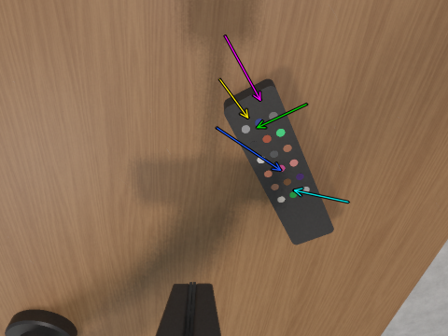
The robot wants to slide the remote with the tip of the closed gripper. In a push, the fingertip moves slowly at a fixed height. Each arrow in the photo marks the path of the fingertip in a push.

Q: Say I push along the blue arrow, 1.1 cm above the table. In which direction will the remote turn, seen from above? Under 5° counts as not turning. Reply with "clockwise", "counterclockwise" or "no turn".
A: clockwise
